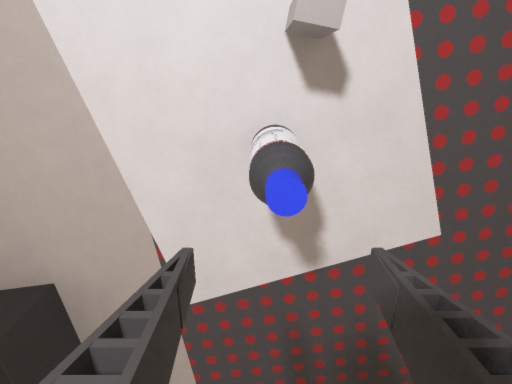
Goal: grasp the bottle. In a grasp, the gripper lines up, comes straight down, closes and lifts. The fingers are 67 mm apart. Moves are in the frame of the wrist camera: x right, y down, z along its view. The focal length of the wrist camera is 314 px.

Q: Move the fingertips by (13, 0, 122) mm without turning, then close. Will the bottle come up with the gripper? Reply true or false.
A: false
